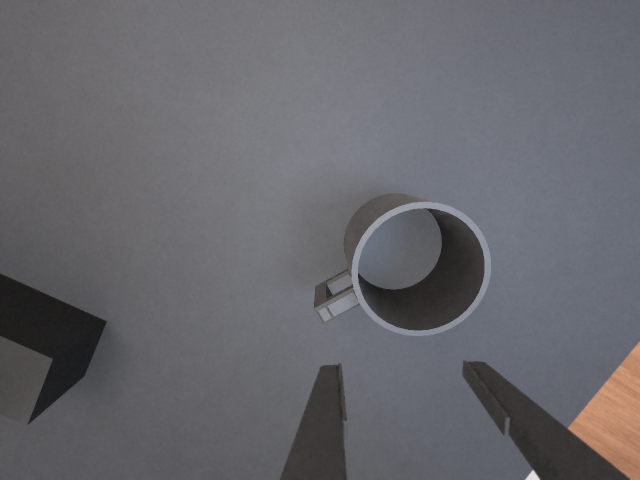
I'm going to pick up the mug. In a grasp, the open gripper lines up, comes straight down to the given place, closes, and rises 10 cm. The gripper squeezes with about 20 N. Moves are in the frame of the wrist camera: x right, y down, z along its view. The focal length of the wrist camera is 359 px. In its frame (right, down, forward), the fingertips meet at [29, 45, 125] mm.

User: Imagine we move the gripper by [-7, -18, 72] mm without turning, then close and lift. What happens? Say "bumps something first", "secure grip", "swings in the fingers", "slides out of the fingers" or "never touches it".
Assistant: never touches it
